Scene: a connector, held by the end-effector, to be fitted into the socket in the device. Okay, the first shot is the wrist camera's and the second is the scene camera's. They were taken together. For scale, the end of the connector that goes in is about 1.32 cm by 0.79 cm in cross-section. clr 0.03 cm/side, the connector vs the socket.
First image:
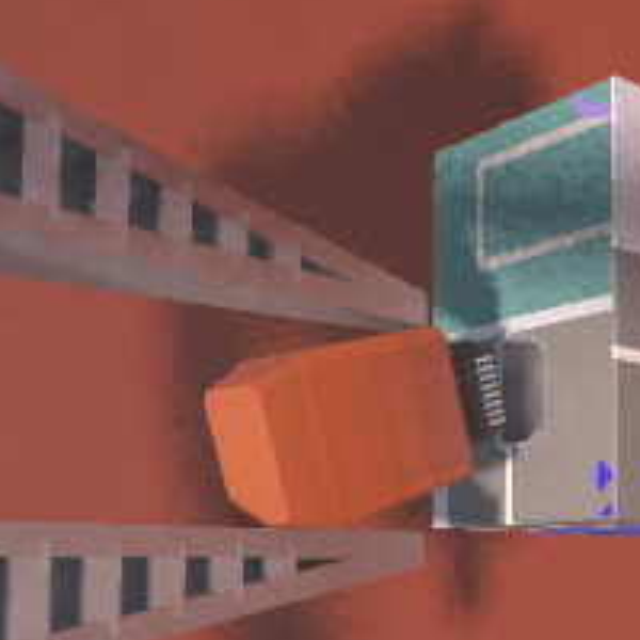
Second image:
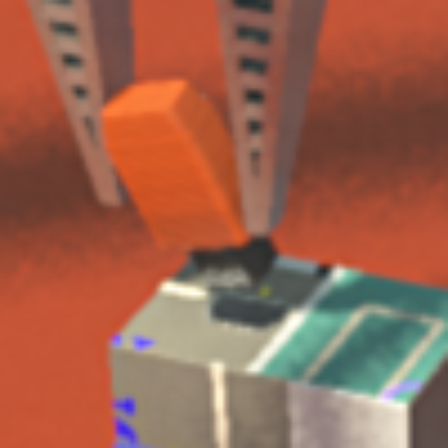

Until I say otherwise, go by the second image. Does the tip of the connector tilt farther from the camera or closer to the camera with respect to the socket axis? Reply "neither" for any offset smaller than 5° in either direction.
neither

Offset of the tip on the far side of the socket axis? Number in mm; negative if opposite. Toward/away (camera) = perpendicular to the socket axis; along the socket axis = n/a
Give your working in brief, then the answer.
The second image: tip at [240, 273], socket at [246, 312]
The first image: tip at [476, 390], socket at [522, 390]
Let g be the gap along the axis, d the offset away from the second image's camera, and s the offset to the right in the second image
s ≈ -0.7 mm
In the second image it looks 6.9 mm out along the axis: 0.85 g + 0.52 d = 6.9
In the first image it looks 0.9 mm across the axis (down is positive): 0.64 d - 0.77 s = 0.9
Solving: g = 7.8 mm, d = 0.6 mm
Final answer: 0.6

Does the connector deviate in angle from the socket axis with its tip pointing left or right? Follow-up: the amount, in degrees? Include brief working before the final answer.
Tip at [240, 273]
30 mm back along its center line: [166, 138]
If it were straight, that would be at [230, 120]
The difference has a component of 65.0 px left
At about 5.97 px/mm, that's 65.0 / 5.97 = 10.9 mm
Its rear end leans asin(10.9 / 30) = 21° that way, so its tip points right
Final answer: 21° right
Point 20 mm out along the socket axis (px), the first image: [398, 372]
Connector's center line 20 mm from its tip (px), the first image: [372, 421]
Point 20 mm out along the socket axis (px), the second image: [240, 212]
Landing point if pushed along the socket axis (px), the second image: [242, 311]
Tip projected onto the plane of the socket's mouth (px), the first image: [520, 397]
